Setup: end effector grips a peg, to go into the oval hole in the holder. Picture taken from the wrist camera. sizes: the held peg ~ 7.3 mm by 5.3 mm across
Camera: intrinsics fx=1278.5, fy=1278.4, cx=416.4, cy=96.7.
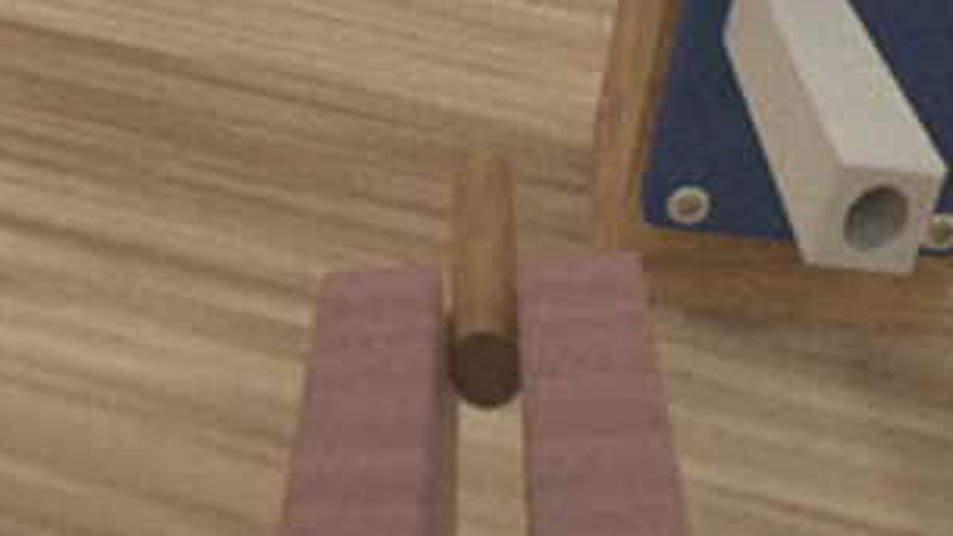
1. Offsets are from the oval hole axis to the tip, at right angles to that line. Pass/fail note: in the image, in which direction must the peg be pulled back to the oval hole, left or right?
Right

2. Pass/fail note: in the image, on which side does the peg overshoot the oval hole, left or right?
Left

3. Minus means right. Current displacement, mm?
32 mm

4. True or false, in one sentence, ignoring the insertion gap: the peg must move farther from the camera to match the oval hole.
True, it must move farther from the camera.

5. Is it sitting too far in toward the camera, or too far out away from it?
Too far in toward the camera

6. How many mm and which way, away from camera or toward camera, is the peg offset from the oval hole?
15 mm toward the camera.

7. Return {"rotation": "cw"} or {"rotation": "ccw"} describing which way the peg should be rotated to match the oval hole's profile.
{"rotation": "cw"}
